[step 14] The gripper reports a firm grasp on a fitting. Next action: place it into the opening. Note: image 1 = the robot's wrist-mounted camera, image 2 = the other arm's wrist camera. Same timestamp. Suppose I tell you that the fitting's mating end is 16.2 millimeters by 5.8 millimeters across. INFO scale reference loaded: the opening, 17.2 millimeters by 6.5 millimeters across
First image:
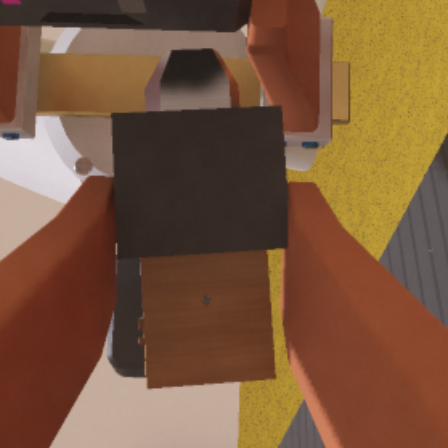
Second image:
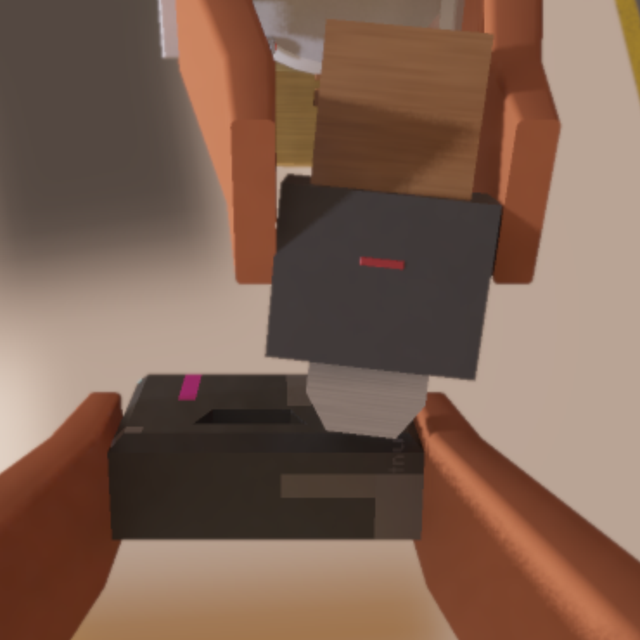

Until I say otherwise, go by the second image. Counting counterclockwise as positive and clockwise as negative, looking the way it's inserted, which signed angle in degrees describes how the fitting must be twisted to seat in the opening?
5°
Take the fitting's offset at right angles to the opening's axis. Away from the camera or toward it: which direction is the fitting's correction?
Away from the camera.
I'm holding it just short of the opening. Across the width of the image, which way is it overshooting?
To the right.
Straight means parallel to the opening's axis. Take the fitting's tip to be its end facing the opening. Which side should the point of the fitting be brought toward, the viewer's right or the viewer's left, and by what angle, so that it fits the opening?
The viewer's right, 5°
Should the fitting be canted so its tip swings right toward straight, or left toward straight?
Right
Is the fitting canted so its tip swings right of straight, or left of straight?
Left
